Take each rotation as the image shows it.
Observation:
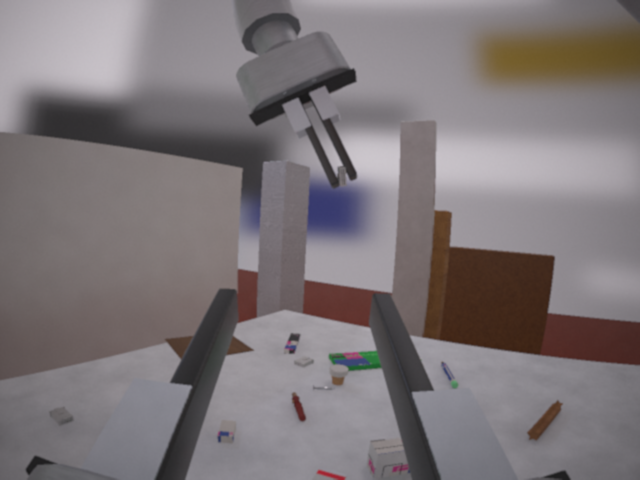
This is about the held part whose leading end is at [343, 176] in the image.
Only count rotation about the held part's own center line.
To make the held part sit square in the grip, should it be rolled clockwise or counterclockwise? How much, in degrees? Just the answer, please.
counterclockwise, 20°
